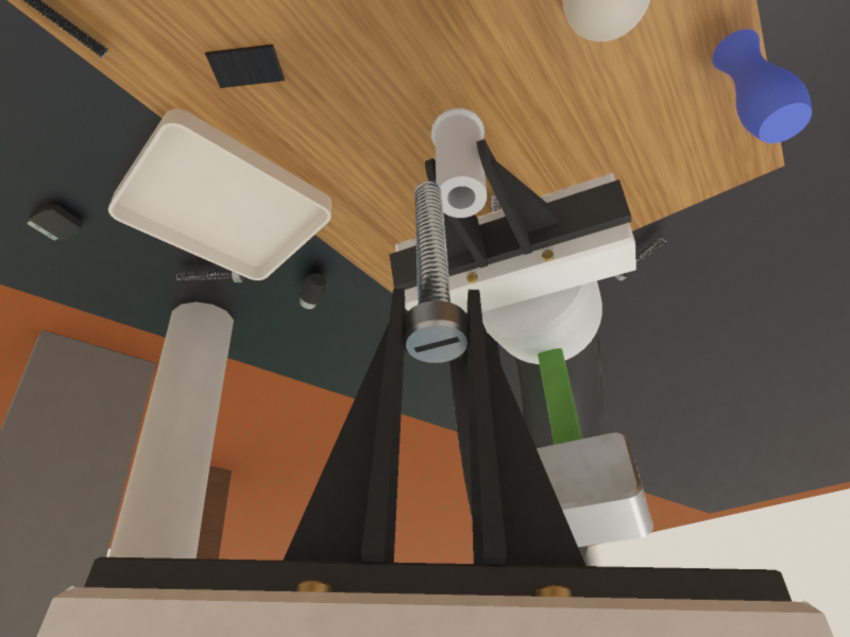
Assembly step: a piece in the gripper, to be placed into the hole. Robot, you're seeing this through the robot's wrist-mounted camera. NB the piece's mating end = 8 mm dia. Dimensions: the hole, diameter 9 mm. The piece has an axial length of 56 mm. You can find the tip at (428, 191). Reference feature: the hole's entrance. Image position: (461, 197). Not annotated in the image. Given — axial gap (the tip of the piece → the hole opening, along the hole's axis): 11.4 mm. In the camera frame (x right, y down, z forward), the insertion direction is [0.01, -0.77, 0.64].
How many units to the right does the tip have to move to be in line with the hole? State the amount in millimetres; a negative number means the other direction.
+10.0

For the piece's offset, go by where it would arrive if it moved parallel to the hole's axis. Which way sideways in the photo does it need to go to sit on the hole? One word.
right

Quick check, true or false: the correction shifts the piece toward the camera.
False

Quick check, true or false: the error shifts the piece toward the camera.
True

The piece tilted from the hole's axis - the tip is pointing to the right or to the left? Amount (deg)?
left, 2°

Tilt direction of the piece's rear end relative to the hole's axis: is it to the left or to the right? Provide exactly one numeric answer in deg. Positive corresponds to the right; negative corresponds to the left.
+2

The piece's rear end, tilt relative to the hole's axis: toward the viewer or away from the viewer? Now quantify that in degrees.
0°
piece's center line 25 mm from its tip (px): (431, 250)
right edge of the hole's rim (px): (475, 197)
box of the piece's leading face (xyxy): [414, 180, 441, 202]
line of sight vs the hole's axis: 37°
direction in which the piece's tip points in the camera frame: [-0.03, -0.76, 0.65]
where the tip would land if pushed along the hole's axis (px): (428, 168)
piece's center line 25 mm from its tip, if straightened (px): (427, 250)
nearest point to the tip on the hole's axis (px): (462, 221)
